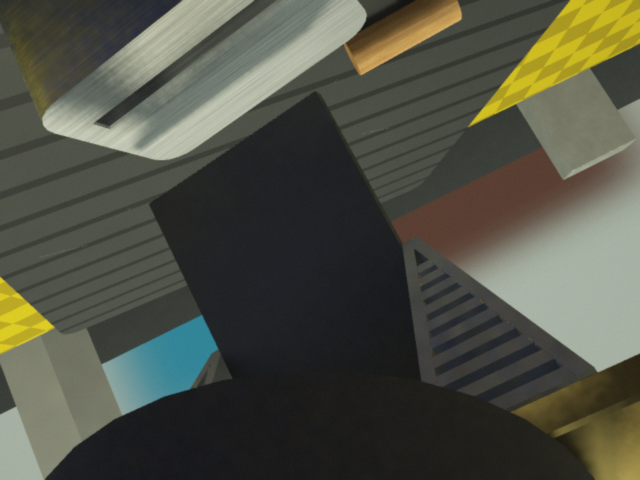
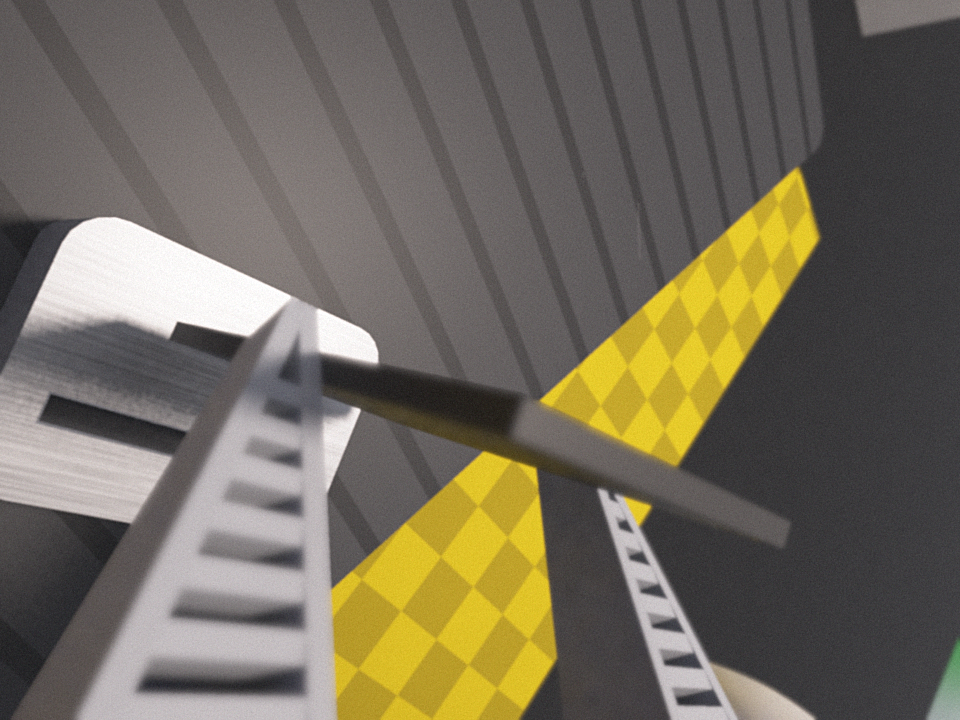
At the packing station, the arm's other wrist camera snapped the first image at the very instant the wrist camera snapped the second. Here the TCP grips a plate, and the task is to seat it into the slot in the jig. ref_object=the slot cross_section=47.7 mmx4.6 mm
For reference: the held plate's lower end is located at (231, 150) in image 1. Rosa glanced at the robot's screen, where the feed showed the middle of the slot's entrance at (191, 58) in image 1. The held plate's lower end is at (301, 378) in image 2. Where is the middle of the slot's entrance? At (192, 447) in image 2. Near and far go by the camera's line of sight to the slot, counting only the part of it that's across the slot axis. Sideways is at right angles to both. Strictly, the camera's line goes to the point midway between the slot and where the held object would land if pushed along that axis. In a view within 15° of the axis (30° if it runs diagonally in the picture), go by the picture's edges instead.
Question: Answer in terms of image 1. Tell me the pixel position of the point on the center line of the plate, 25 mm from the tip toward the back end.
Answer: (282, 250)

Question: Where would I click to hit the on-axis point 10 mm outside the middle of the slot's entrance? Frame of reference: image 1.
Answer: (213, 101)

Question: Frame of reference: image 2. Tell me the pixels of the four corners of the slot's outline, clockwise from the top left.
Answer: (51, 394), (310, 467), (302, 488), (38, 421)

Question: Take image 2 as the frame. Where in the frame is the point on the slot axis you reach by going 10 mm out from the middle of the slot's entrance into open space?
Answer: (210, 462)

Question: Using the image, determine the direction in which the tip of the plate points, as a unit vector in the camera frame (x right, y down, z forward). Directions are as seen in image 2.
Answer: [-0.65, -0.11, 0.75]

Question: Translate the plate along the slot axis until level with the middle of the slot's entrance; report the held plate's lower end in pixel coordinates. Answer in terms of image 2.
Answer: (274, 367)

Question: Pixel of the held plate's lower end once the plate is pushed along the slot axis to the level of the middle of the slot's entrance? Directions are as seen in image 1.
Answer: (208, 104)

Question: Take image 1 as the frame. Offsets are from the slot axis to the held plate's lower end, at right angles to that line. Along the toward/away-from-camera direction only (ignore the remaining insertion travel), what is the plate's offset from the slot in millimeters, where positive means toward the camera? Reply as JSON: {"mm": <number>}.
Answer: {"mm": -20}

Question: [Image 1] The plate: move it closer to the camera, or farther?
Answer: Closer

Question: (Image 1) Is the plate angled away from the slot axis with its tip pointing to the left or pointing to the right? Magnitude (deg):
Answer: Left, 1 deg

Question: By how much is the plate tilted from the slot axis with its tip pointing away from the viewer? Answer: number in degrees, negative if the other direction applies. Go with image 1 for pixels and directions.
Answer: -3

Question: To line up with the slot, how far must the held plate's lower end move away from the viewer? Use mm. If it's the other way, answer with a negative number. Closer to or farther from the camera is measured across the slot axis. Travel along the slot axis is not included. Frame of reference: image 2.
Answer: -4

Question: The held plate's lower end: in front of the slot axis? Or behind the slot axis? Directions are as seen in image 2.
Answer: Behind
